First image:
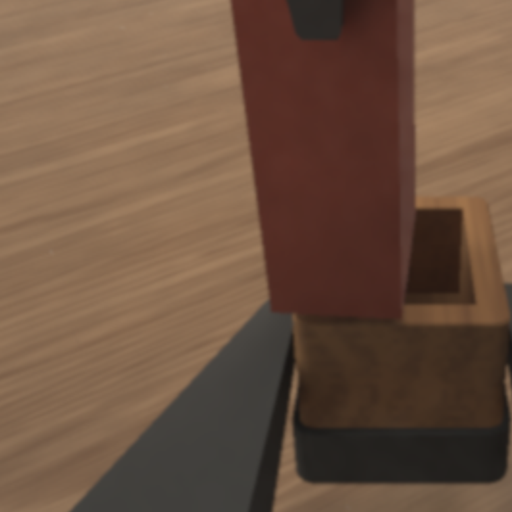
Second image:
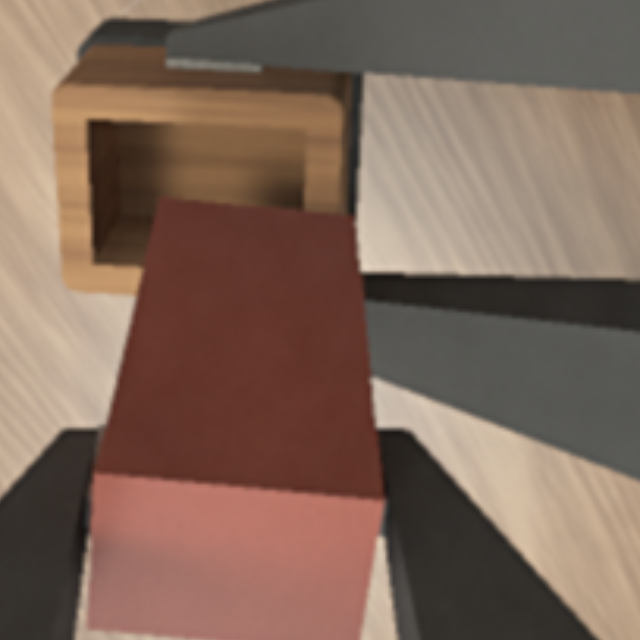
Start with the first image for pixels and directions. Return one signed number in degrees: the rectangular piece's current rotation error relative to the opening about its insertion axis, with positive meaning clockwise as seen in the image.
5
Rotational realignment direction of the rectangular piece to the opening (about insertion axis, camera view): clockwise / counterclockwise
counterclockwise
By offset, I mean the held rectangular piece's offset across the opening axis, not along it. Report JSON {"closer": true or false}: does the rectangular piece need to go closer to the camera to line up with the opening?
{"closer": false}
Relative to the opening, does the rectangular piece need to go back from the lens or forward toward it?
Back from the lens, 8.9 mm.
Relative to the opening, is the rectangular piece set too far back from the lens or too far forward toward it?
Too far forward toward the lens, 8.9 mm.
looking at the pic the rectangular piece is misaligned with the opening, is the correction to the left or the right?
to the right
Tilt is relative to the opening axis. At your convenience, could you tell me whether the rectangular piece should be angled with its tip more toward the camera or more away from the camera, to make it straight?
Toward
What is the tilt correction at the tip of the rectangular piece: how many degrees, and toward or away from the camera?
6° toward the camera
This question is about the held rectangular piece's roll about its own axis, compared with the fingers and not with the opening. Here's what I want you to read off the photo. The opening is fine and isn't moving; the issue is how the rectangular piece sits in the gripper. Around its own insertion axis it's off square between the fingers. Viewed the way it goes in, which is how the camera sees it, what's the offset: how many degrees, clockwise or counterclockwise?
5 degrees clockwise
